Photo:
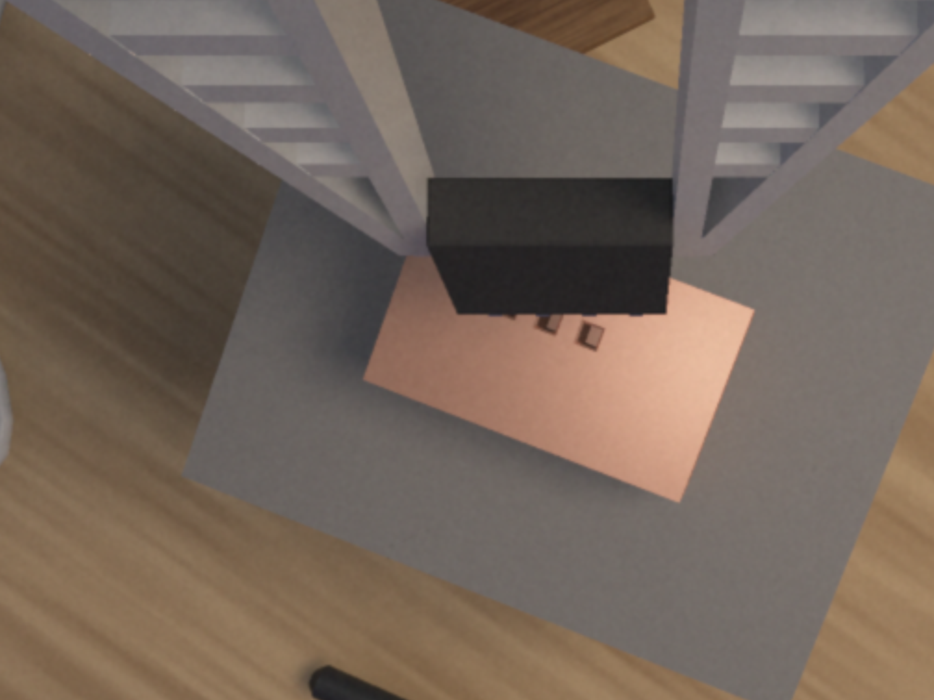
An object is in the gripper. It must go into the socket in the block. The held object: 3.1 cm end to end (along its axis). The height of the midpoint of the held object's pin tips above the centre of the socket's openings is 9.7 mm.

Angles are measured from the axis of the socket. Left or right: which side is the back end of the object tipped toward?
Right

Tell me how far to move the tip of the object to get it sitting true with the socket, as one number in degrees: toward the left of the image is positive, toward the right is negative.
-5°

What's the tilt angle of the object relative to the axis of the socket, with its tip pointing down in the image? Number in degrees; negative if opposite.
14

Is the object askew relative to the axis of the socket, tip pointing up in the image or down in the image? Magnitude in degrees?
down, 14°

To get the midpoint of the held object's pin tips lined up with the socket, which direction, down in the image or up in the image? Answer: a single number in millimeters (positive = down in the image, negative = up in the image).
0.0

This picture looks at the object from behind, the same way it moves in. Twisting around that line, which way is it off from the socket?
Counterclockwise.
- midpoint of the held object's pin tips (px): [565, 309]
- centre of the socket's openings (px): [528, 312]
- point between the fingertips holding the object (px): [556, 230]
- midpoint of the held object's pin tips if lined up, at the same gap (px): [513, 309]
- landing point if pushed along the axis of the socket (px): [577, 312]
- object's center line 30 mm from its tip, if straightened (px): [518, 298]
